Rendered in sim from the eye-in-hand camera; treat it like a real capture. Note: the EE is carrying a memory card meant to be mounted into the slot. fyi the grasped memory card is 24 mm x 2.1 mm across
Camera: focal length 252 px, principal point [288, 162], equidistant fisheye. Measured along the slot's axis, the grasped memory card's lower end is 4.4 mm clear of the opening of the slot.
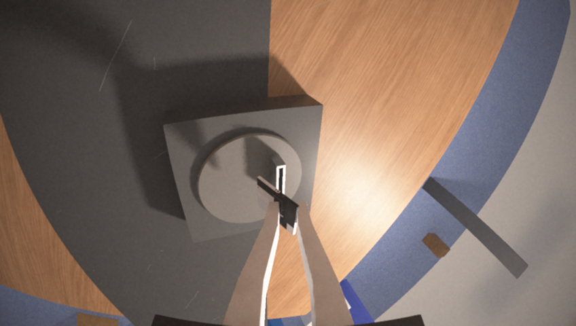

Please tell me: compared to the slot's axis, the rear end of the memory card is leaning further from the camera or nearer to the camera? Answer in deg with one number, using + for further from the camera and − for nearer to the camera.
13
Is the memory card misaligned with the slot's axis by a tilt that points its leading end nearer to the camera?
yes
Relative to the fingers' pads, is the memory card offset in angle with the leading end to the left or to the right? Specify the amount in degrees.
45° left
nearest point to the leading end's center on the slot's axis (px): [283, 187]
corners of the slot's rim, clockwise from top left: [278, 168], [283, 167], [282, 197], [278, 198]
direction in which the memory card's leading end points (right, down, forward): [-0.71, -0.46, 0.54]
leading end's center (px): [258, 191]
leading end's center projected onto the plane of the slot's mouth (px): [256, 187]
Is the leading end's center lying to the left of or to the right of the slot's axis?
left
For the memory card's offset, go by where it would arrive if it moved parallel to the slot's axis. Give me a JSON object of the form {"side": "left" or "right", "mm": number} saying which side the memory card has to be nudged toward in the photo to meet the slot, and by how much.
{"side": "right", "mm": 14.6}
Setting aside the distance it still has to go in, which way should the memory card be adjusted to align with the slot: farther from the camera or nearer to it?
Farther
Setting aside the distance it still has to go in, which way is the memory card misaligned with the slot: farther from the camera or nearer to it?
Nearer
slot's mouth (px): [280, 183]
